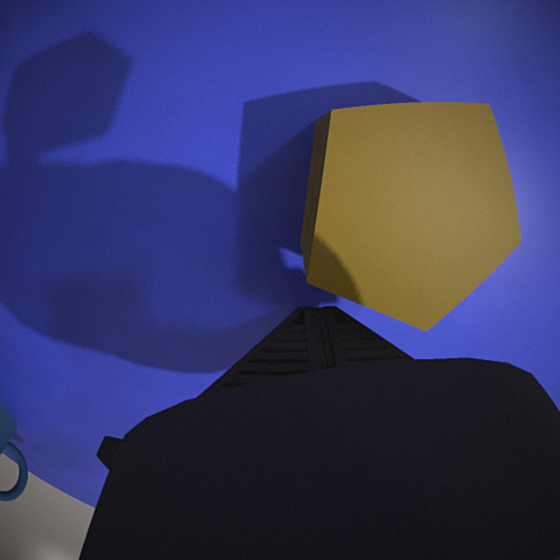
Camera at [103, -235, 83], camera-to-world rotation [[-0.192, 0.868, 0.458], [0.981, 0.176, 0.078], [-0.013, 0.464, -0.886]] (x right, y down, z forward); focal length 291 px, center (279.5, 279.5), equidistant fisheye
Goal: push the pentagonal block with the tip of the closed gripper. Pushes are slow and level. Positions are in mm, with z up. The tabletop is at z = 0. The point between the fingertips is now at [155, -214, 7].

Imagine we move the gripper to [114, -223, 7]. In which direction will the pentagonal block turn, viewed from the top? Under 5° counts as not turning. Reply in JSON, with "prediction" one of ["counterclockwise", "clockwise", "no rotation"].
{"prediction": "clockwise"}

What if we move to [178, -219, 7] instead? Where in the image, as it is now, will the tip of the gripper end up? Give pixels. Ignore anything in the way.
[286, 369]

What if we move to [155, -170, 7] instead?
[430, 338]

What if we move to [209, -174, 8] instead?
[367, 427]
